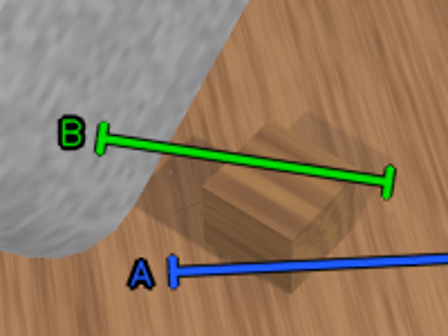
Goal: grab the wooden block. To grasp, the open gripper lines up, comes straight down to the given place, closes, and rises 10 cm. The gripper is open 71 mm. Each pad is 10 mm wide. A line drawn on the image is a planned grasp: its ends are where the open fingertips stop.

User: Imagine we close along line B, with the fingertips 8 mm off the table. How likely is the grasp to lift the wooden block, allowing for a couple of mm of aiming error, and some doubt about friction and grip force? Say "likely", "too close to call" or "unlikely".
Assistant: unlikely
